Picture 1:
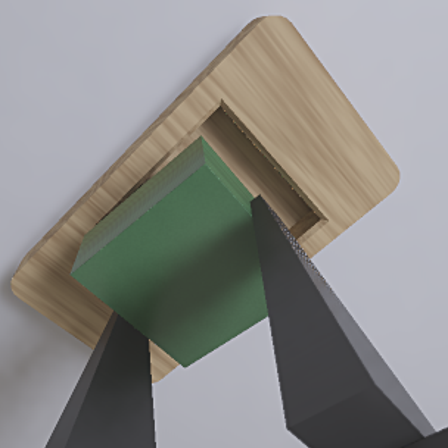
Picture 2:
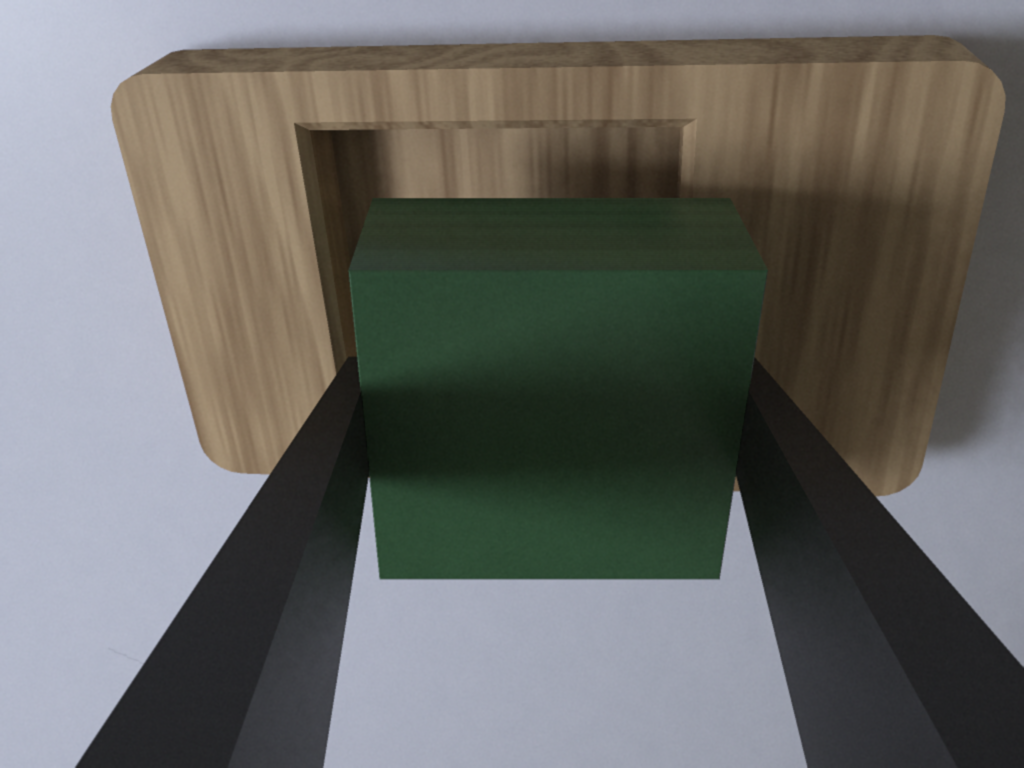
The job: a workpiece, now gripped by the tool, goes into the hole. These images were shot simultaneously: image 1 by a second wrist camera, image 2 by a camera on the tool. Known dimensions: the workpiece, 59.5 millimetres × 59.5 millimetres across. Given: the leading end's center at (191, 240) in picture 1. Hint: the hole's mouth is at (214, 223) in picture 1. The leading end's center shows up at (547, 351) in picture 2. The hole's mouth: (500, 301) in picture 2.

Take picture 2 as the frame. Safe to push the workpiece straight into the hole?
Not yet. Tilt the workpiece's back end 6° left, pivoting on its leading end. Roll it 3° counterclockwise, as seen from its back end. Shift the workpiece 10.6 mm left and 2.9 mm closer to the camera. Then push it straight in.
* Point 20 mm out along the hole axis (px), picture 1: (222, 243)
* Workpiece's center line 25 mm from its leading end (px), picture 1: (193, 276)
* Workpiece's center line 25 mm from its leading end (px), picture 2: (552, 430)
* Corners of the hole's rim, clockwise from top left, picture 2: (306, 133), (684, 130), (667, 446), (355, 436)
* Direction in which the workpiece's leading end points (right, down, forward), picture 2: [0.00, -0.53, 0.85]
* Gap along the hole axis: 9.5 mm
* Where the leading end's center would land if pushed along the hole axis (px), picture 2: (552, 326)
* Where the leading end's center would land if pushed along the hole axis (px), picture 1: (188, 230)

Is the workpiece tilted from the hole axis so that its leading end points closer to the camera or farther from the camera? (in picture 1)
Closer

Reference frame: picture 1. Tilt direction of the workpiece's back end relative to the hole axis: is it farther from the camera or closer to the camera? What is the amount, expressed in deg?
Farther, 3°
